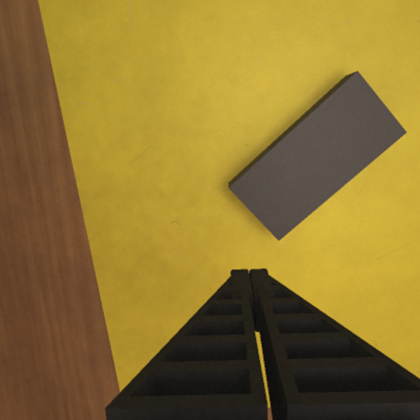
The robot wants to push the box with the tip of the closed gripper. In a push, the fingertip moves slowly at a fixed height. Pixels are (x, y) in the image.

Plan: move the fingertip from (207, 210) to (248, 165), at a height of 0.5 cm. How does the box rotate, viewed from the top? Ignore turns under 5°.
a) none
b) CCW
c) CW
c
